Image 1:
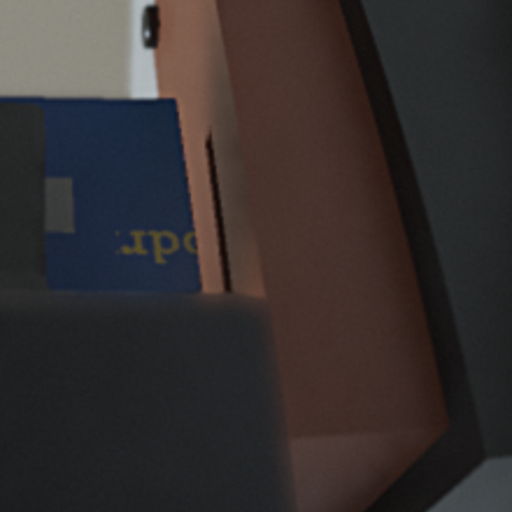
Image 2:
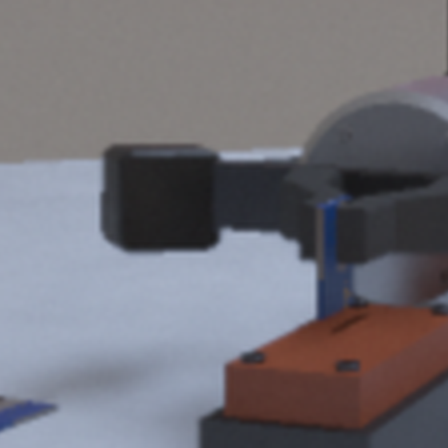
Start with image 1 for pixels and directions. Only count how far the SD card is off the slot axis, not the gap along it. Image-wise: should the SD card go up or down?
Down

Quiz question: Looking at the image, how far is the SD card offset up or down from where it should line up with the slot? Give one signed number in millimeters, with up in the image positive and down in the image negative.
+4 mm
